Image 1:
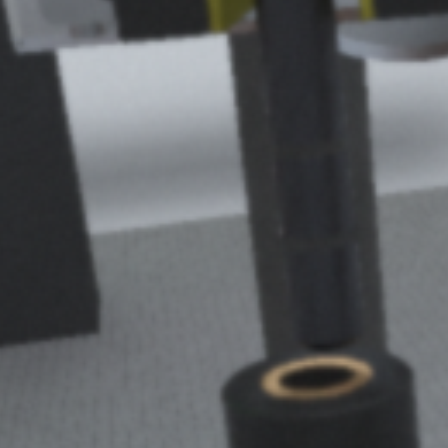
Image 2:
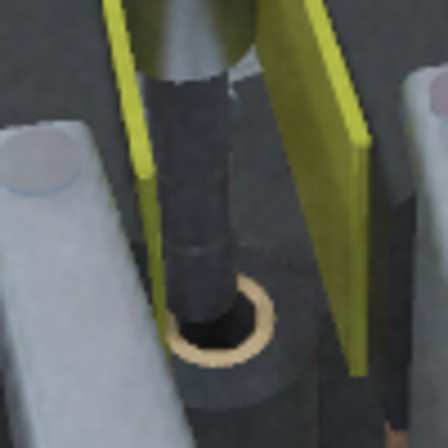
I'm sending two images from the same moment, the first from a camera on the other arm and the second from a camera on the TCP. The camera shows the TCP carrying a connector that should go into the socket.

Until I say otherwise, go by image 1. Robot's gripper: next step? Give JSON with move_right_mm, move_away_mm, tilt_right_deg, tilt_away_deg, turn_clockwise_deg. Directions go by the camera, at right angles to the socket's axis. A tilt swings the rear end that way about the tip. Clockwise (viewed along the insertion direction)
{"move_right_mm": -1.4, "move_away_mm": 0.1, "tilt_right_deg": 0, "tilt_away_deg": 0, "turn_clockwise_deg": 0}
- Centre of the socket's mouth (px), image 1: [316, 377]
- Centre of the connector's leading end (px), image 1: [329, 342]
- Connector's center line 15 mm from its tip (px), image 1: [311, 168]
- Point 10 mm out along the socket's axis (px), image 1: [304, 266]
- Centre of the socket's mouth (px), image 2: [216, 318]
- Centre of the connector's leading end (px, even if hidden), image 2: [198, 297]
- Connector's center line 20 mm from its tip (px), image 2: [188, 126]
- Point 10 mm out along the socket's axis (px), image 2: [212, 238]
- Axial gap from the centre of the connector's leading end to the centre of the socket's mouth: 3.1 mm
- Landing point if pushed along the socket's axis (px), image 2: [200, 321]
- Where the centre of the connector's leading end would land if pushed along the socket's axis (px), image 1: [333, 376]
